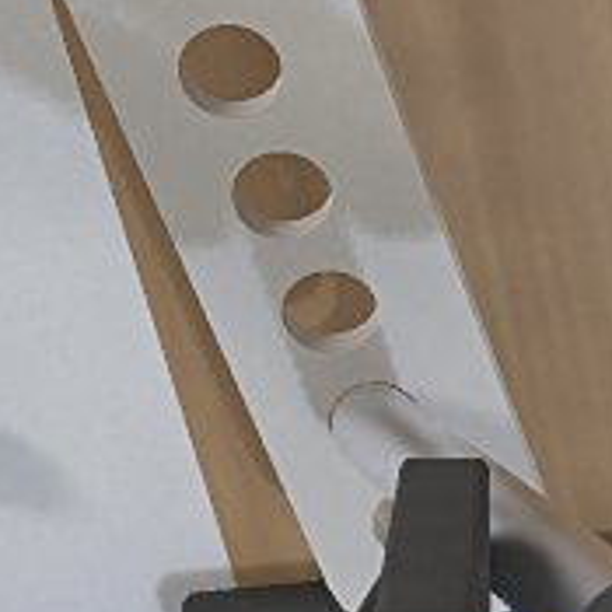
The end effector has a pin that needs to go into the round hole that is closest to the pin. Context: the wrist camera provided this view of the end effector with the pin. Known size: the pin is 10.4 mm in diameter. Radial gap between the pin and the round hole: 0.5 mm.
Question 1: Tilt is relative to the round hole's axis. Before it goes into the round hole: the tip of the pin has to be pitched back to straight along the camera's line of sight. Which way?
Toward the lens

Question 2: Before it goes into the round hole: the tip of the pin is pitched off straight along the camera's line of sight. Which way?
Away from the lens

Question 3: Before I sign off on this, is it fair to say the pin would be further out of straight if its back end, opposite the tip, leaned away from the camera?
No

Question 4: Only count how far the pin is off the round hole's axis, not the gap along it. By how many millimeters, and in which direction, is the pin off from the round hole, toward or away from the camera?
2.0 mm toward the camera

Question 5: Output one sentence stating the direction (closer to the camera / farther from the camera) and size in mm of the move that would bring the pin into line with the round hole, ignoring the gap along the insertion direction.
Move it 2.0 mm farther from the camera.

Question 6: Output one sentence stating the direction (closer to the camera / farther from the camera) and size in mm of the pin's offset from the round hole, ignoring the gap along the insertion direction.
The pin is 2.0 mm closer to the camera.

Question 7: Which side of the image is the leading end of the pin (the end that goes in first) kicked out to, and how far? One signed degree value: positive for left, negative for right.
15°

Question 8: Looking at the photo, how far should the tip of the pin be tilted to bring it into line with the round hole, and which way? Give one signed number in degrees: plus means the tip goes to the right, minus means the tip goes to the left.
15°

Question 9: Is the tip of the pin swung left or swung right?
It's swung left.
